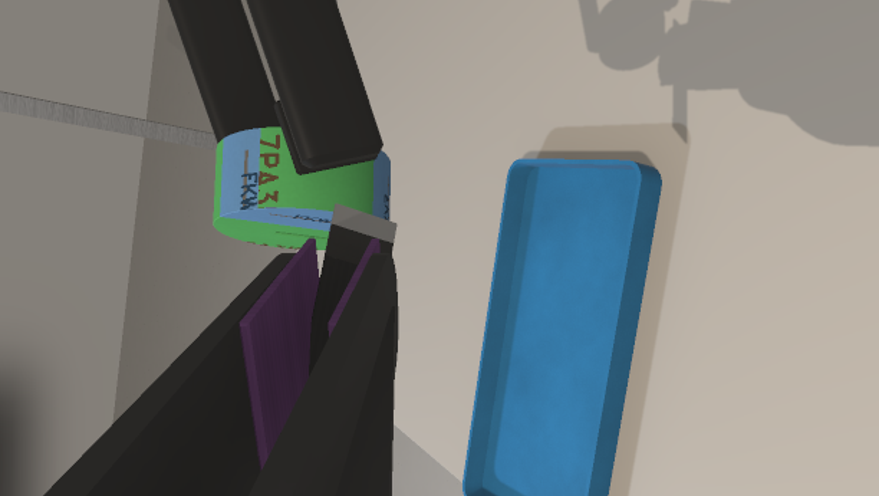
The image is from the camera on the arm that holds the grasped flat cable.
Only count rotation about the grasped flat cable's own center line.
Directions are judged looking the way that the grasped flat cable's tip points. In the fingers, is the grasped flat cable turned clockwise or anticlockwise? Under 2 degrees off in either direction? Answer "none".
clockwise
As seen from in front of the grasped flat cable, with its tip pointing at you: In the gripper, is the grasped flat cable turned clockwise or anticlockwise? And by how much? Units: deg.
30 degrees anticlockwise
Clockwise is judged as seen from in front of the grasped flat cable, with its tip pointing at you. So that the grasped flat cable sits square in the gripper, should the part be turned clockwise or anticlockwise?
clockwise
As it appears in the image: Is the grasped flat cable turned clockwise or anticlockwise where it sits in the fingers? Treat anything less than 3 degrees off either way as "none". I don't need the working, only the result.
clockwise
